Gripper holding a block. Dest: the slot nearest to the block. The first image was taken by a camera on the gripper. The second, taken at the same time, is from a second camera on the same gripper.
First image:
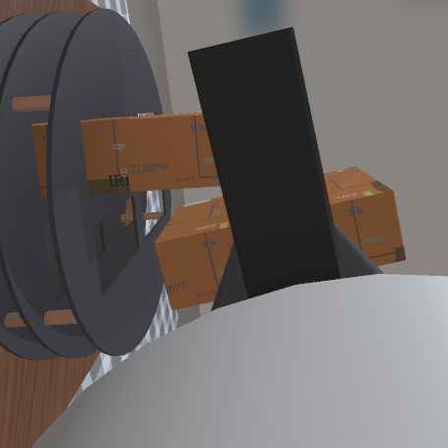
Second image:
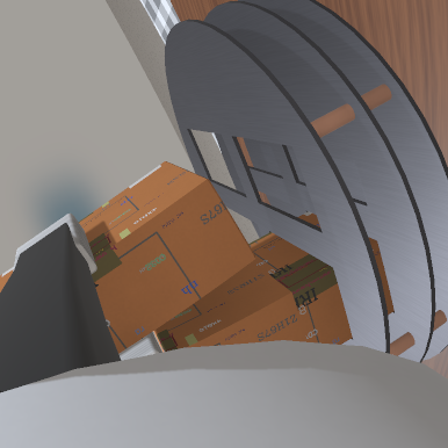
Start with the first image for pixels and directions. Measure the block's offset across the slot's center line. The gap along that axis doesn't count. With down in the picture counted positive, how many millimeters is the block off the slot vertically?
6.6 mm
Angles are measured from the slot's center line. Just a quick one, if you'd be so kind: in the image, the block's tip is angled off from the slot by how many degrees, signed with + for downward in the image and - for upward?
+8.7°
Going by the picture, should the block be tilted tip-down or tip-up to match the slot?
tip-up
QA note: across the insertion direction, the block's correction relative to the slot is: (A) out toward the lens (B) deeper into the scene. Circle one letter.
B
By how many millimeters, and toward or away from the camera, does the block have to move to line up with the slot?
4.0 mm away from the camera.
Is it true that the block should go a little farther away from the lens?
Yes
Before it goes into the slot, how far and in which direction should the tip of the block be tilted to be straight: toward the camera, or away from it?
3.2° toward the camera
